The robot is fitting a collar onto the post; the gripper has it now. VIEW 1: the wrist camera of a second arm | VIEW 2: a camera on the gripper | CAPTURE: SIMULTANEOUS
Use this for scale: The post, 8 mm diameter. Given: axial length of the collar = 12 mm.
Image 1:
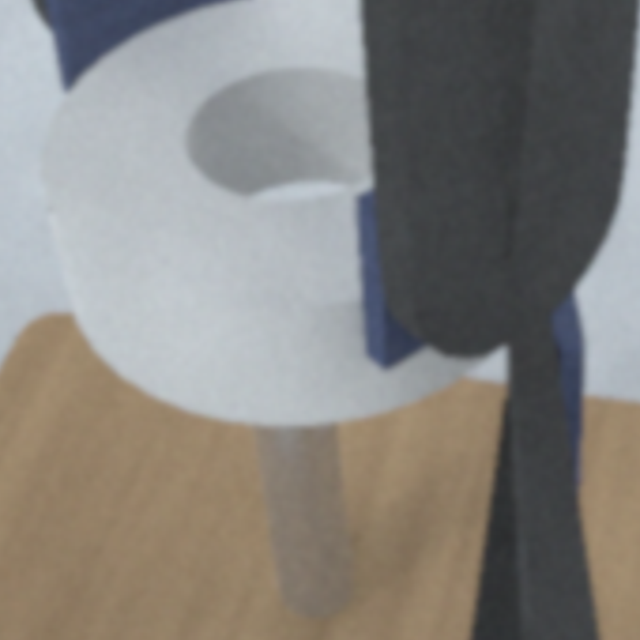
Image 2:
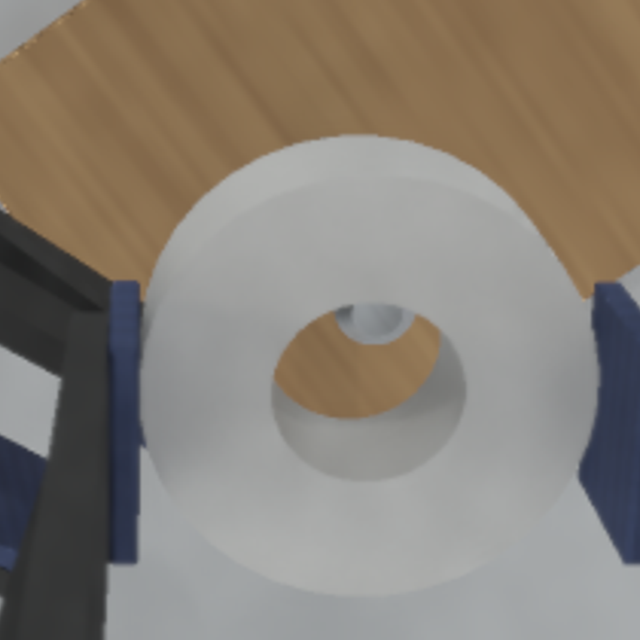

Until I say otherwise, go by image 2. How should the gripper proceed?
It's lined up and straight, so slide it straight on.
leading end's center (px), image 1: [304, 247]
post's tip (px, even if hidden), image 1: [275, 262]
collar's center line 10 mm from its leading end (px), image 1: [295, 152]
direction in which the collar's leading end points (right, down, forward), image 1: [0.02, 0.80, 0.61]
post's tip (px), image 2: [377, 313]
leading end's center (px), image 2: [351, 337]
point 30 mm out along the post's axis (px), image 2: [432, 466]
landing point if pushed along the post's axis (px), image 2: [347, 325]
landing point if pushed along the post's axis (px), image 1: [307, 272]
